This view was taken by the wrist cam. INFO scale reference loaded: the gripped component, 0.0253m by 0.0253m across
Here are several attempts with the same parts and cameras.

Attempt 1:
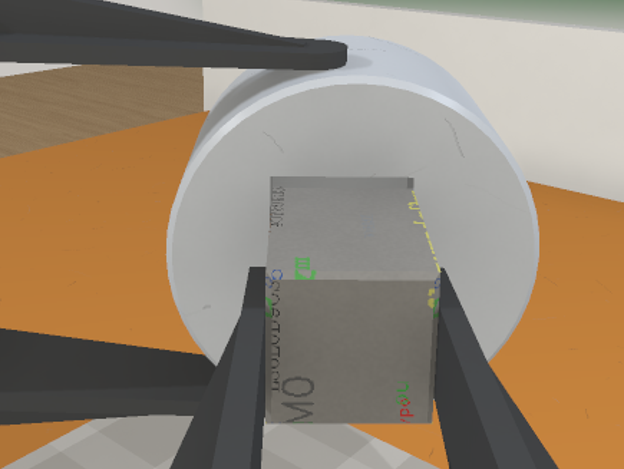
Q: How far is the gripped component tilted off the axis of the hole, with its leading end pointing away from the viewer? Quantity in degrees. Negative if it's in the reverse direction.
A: 0.0
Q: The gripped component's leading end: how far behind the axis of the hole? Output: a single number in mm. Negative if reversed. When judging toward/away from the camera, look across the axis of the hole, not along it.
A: 0
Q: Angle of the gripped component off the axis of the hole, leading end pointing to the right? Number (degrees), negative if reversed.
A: 0.0
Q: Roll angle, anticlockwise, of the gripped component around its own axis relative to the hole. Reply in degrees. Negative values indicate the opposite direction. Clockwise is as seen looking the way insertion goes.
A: 0.0
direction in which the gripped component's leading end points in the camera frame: [-0.02, -0.24, 0.97]

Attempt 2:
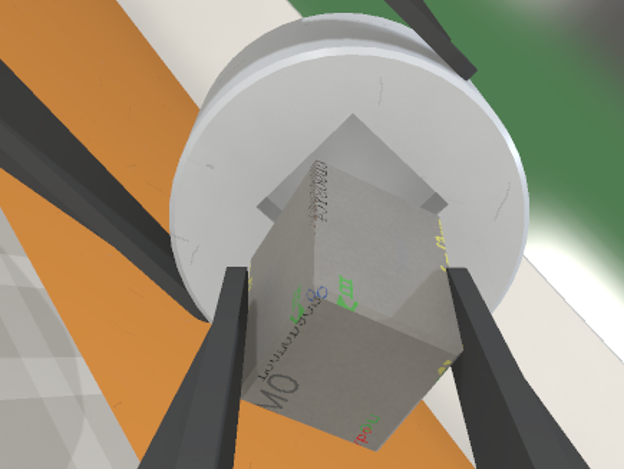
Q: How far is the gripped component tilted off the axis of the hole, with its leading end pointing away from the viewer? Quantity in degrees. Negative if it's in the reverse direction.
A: -13.0
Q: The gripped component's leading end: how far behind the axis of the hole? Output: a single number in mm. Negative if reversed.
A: 1
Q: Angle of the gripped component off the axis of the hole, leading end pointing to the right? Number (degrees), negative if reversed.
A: 3.3
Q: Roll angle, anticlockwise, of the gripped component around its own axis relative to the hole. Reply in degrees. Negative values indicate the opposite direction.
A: 15.9
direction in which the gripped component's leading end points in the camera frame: [0.00, -0.46, 0.89]
